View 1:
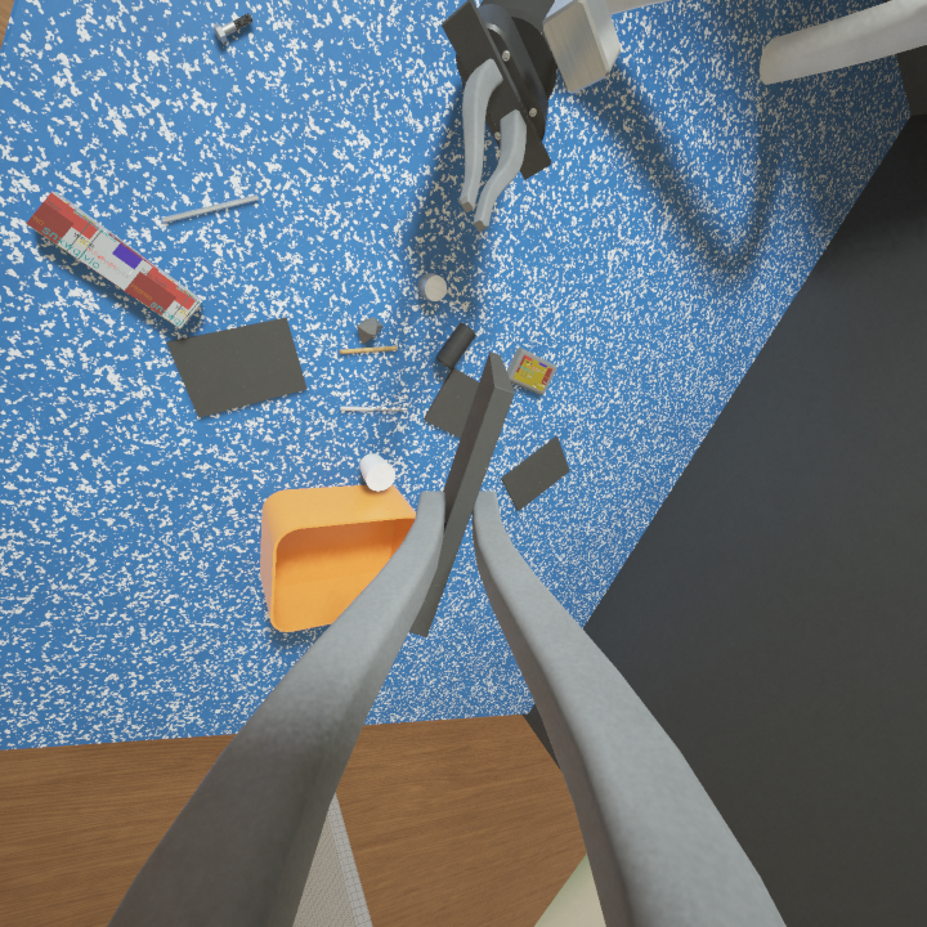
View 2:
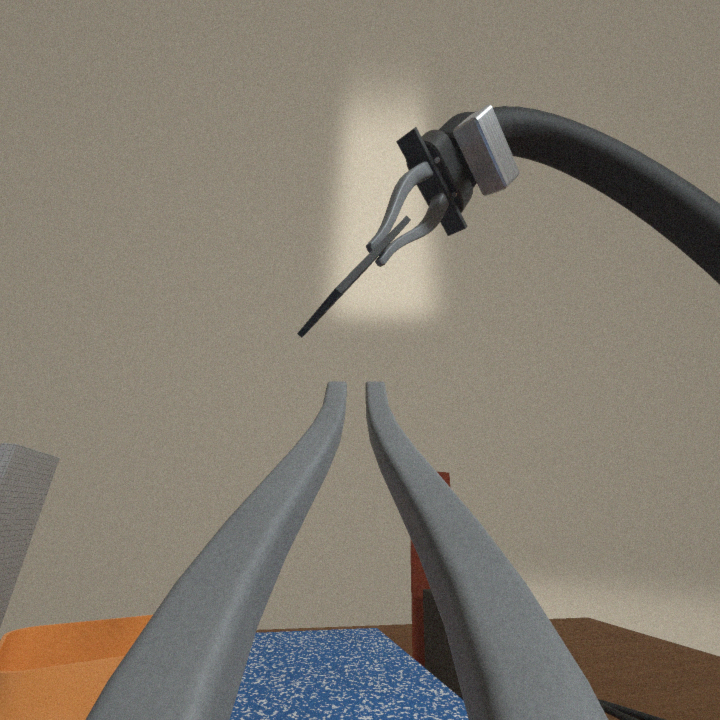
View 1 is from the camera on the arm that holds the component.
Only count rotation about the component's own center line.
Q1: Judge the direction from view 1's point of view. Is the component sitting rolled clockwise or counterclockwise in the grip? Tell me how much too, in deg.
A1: Clockwise, 18°
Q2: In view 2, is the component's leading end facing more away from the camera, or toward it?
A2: Toward
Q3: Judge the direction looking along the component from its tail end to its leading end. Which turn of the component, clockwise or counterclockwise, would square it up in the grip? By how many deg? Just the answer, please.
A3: Counterclockwise, 18°
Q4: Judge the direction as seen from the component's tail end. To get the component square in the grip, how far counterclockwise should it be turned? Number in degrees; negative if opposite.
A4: 18
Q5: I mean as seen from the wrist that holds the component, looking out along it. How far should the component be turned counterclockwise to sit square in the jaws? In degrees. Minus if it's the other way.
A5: 18
